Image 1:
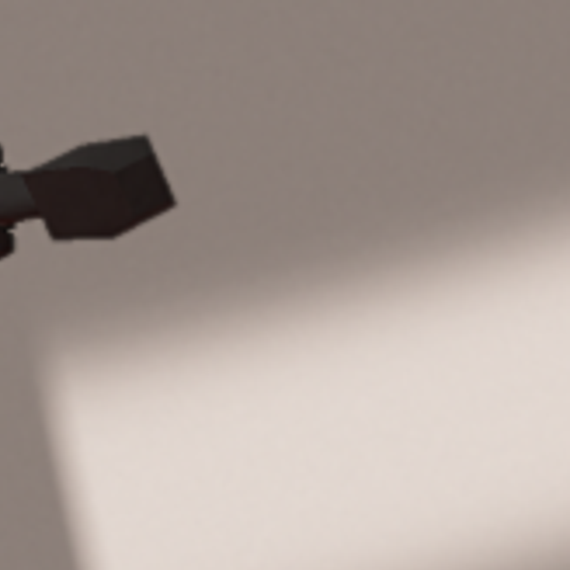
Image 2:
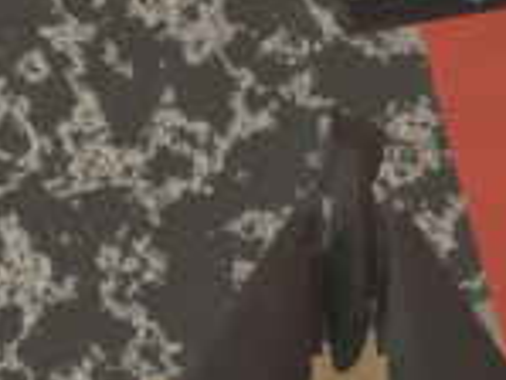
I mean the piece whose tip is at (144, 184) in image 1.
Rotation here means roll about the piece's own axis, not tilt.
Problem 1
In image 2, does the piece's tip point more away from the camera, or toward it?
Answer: away
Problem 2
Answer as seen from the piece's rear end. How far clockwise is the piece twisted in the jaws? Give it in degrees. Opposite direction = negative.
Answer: +18.3
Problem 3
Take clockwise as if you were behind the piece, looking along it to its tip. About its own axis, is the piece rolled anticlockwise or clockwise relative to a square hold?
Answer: clockwise
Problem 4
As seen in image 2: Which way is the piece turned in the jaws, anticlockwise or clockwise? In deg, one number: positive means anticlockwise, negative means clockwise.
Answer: -18.3
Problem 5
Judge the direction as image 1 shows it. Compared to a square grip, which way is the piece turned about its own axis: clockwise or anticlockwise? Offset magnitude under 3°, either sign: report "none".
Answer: anticlockwise
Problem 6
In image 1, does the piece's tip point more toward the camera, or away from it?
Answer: toward
